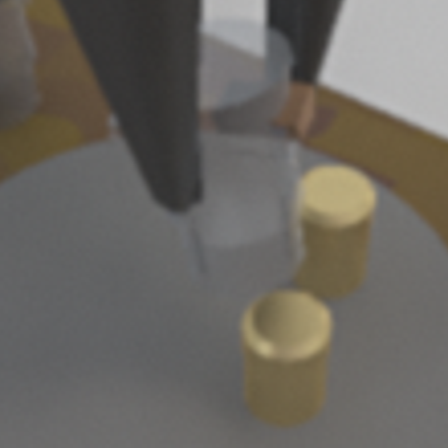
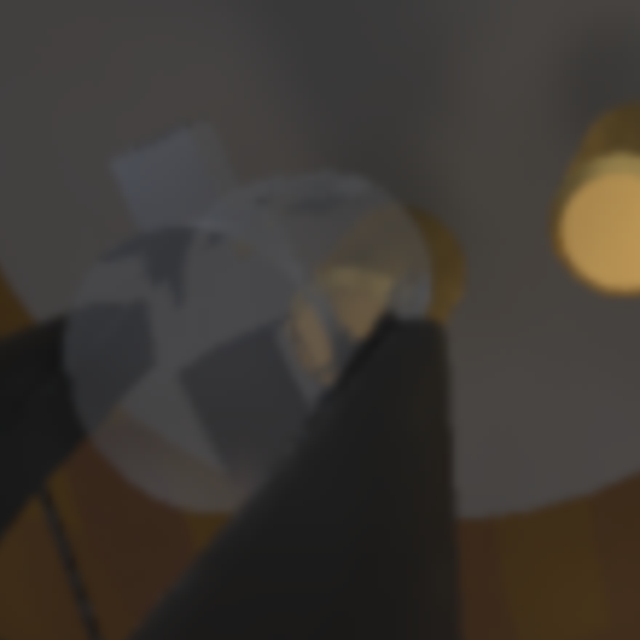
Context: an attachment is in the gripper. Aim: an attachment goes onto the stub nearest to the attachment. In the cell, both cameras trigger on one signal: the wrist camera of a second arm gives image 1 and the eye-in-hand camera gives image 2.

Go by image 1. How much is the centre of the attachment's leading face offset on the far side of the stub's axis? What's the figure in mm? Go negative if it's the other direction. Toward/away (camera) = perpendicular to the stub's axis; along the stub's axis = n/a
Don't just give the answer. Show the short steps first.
Image 1: leading end at [245, 259], stub at [287, 318]
Image 2: leading end at [336, 271], stub at [352, 340]
Let g be the gap along the axis, d the offset away from image 1's camera, and s the offset to the right in image 1
s ≈ -8.1 mm
In image 1 it looks 11.2 mm out along the axis: 0.63 g + 0.78 d + 0.02 s = 11.2
In image 2 it looks -5.2 mm out along the axis: 0.48 g - 0.85 d + 0.21 s = -5.2
Solving: g = 7.6 mm, d = 8.4 mm
Final answer: 8.4
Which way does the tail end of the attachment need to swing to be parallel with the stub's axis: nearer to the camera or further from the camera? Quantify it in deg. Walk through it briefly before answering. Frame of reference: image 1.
Leading end at [245, 259]
30 mm back along its center line: [224, 128]
If it were straight, that would be at [243, 139]
The difference has a component of 13.4 px further from the camera
At about 4.11 px/mm, that's 13.4 / 4.11 = 3.3 mm
Its tail end leans asin(3.3 / 30) = 6° that way, so its leading end points nearer to the camera
Final answer: Nearer, 6°
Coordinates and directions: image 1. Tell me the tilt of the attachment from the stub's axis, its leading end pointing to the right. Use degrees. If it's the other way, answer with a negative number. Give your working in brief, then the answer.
Leading end at [245, 259]
30 mm back along its center line: [224, 128]
If it were straight, that would be at [243, 139]
The difference has a component of 19.5 px to the left
At about 5.84 px/mm, that's 19.5 / 5.84 = 3.3 mm
Its tail end leans asin(3.3 / 30) = 6° that way, so its leading end points to the right
Final answer: 6
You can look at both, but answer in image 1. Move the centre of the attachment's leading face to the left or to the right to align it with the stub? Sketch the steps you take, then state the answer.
Leading end at [245, 259], stub at [287, 318]
Gap along the axis ≈ 7.6 mm
Pushed straight on, it lands at [245, 285]
Its miss has a component of 41.5 px to the left
Scale that way ≈ 5.13 px/mm
Offset = 41.5 / 5.13 = 8.1 mm
Final answer: Right
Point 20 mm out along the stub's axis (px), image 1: [289, 247]
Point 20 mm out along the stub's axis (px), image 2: [301, 413]
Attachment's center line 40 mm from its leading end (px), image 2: [207, 364]
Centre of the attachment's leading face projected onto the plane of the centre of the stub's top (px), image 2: [354, 247]
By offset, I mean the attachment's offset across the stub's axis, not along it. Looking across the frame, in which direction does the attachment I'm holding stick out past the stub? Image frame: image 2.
To the right.
